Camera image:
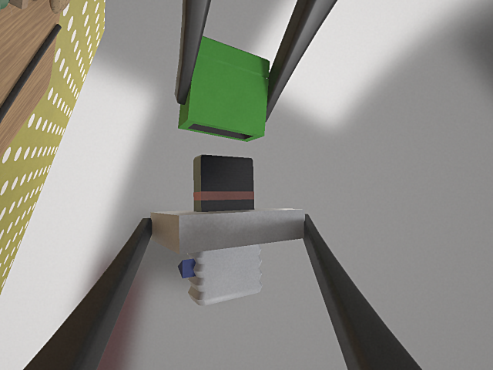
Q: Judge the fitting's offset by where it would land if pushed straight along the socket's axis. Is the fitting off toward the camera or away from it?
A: away

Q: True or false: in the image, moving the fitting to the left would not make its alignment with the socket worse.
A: True

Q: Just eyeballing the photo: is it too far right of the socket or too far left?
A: It's too far right.

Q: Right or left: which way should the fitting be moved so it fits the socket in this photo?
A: left

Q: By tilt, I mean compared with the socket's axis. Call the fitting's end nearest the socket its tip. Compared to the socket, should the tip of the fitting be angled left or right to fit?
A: Right.

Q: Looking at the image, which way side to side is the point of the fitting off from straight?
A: Left

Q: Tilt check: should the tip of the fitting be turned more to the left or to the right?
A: right
